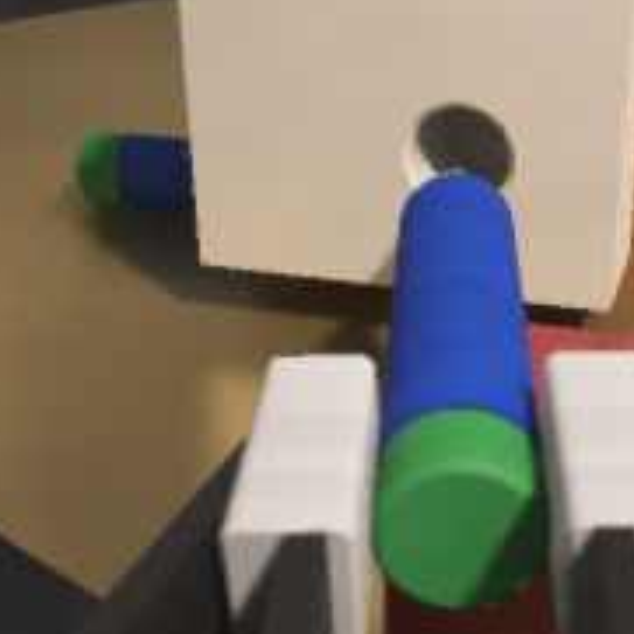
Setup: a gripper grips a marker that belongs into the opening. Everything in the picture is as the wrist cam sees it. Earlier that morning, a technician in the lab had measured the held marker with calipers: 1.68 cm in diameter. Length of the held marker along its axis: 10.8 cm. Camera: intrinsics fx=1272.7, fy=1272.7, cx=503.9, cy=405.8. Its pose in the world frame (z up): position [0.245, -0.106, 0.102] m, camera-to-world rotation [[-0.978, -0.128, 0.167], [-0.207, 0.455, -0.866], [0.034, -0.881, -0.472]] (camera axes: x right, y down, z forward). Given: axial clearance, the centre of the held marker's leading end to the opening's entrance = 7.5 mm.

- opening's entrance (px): (458, 159)
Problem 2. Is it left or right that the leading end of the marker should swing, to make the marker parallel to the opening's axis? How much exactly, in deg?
right, 14°
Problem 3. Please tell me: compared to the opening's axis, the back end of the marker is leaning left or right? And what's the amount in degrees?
right, 14°
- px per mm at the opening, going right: 5.7
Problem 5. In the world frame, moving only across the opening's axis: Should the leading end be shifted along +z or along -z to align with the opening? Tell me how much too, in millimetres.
-z, 0.5 mm
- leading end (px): (455, 170)
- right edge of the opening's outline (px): (508, 162)
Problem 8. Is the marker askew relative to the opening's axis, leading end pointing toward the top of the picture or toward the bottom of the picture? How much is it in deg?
up, 1°
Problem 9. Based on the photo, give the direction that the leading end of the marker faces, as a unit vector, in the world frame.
[0.25, -0.97, 0.00]
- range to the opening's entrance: 22.2 cm
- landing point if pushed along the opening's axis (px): (466, 157)
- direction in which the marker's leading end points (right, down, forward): [-0.04, -0.48, 0.88]
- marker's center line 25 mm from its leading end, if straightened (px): (415, 220)
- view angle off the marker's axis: 18°
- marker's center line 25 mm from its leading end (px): (456, 223)
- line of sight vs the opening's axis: 22°
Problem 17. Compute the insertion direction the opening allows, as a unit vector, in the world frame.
[0.00, -1.00, 0.00]
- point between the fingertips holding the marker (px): (459, 421)
